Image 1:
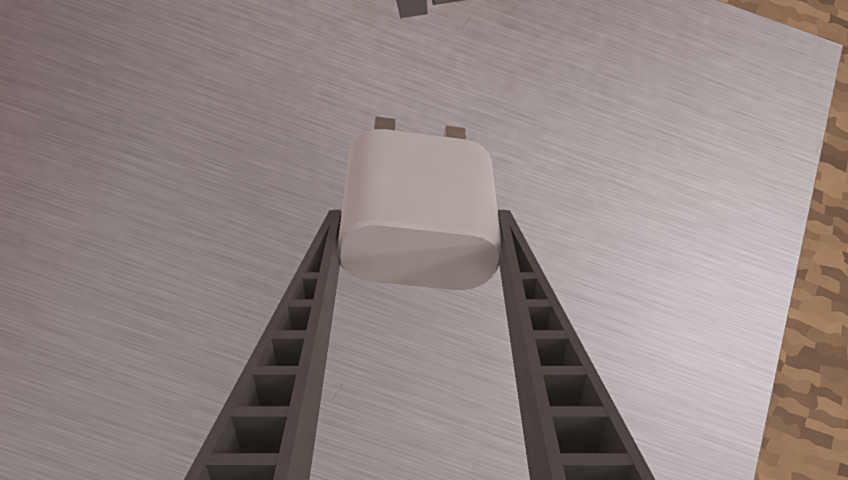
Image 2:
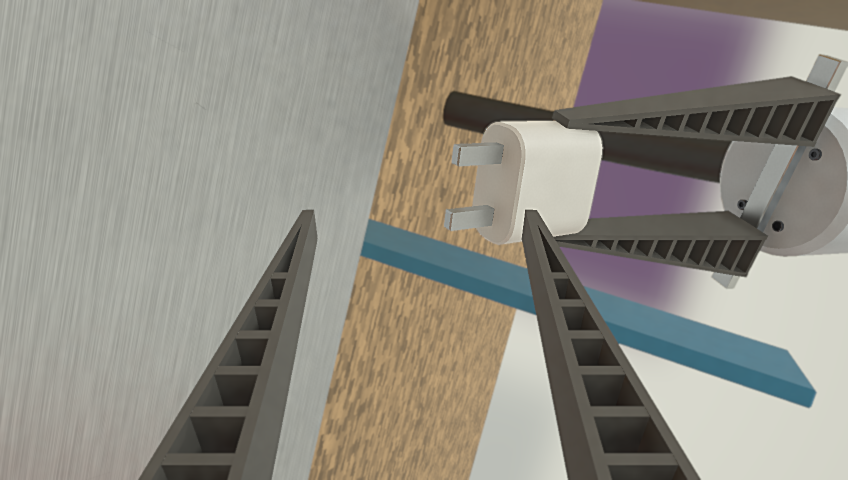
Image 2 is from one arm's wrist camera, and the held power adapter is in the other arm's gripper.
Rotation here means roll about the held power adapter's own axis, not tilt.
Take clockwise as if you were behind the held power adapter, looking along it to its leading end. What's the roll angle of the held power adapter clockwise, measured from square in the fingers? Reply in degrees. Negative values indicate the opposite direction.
9
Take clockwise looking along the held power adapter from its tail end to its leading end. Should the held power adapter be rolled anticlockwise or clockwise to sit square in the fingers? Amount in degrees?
anticlockwise, 9°
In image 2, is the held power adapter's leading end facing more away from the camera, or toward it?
toward
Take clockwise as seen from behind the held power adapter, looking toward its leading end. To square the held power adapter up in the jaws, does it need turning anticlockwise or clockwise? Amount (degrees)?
anticlockwise, 9°
